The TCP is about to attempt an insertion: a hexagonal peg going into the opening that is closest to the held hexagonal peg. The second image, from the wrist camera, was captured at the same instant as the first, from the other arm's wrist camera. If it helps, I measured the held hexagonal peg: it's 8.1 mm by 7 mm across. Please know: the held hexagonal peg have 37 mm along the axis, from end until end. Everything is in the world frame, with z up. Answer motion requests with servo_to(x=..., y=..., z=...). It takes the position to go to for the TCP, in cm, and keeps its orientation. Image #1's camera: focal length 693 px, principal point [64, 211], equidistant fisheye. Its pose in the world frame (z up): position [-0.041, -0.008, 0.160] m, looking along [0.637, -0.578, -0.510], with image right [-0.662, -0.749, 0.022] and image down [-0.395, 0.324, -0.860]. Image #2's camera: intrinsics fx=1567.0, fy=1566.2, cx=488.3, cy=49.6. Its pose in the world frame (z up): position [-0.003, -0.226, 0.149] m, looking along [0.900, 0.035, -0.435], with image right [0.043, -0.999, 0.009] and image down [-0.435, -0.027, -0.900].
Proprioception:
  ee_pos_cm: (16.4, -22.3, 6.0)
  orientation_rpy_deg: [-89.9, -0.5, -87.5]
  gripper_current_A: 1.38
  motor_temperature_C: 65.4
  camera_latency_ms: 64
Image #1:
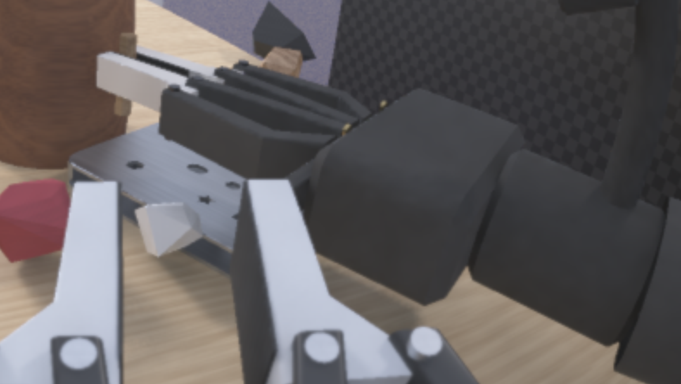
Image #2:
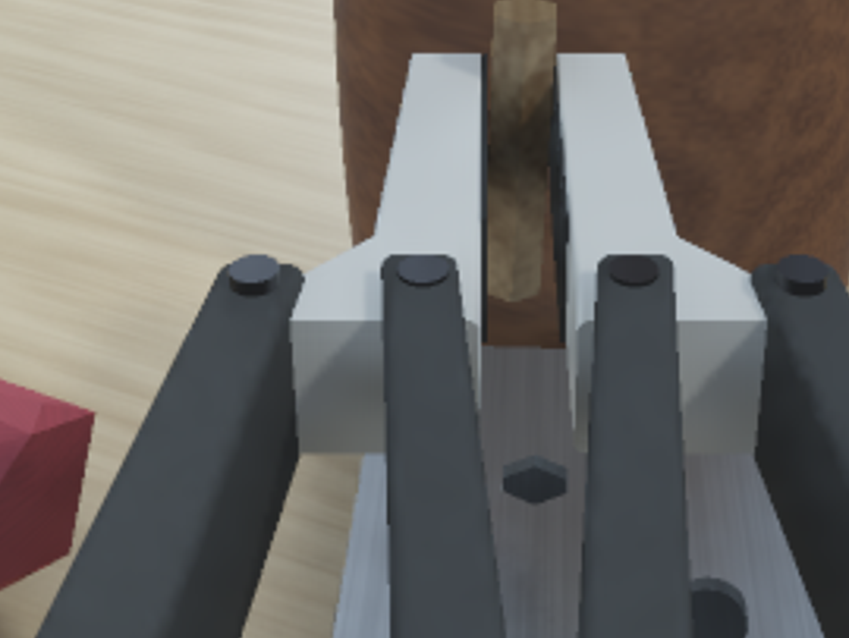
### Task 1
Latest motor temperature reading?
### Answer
65.4 C
